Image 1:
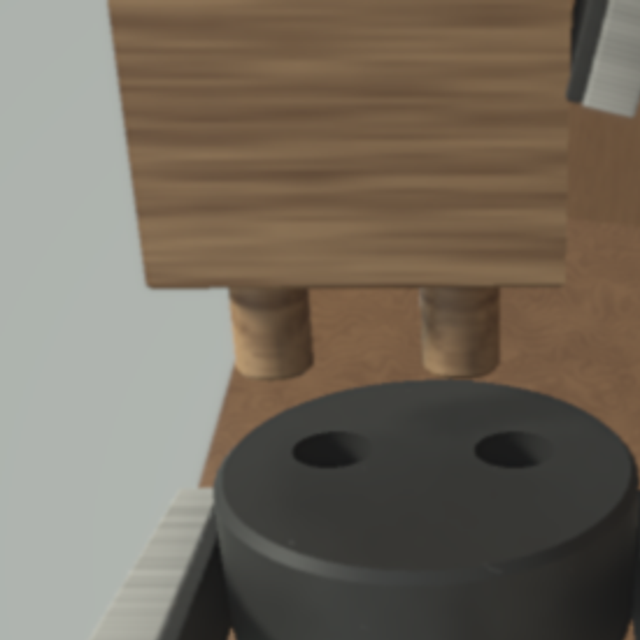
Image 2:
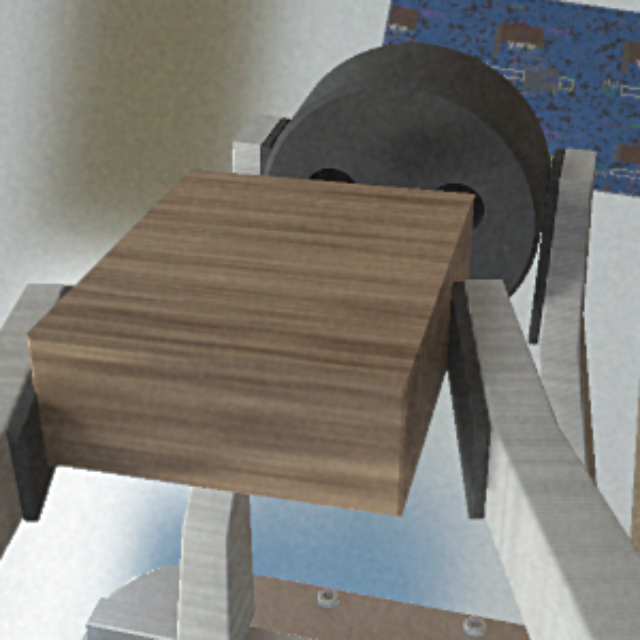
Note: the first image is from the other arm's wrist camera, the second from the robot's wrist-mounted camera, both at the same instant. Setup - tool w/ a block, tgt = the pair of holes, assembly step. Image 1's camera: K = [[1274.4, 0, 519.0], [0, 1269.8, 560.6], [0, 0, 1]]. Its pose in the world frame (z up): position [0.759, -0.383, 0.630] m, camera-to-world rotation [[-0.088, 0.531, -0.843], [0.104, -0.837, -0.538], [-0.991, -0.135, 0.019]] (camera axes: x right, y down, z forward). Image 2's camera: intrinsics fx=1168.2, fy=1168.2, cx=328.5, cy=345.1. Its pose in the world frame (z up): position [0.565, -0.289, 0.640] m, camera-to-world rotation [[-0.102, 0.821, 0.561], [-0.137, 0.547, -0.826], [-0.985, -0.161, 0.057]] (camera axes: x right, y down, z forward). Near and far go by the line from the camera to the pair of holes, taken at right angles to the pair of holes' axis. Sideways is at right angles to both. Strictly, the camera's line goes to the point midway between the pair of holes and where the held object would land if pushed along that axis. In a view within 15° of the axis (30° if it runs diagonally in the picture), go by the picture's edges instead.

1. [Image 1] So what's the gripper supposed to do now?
Swing the block's rear end 4° nearer to the camera, pivoting on its tip. Shift the block 5.1 mm to the right and 2.7 mm nearer to the camera. Then slide it straight in.
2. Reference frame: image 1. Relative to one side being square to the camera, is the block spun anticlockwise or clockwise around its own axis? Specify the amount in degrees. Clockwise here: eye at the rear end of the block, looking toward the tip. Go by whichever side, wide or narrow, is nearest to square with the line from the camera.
5° clockwise
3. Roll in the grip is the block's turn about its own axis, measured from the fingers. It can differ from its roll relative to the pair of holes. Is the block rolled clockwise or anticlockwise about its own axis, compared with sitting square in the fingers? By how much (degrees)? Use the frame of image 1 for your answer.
1° clockwise
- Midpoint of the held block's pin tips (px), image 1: (368, 369)
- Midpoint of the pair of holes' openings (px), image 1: (423, 449)
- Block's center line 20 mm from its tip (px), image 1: (357, 165)
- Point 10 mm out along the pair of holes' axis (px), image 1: (419, 358)
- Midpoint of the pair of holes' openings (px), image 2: (393, 201)
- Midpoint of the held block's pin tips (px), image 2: (346, 207)
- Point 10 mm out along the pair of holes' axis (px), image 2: (379, 231)
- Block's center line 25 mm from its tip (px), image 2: (302, 280)
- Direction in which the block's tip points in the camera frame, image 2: [0.23, -0.46, 0.85]
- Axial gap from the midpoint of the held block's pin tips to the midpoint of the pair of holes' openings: 8.0 mm
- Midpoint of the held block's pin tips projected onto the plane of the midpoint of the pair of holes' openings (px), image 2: (358, 184)
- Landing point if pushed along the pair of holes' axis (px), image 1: (373, 440)
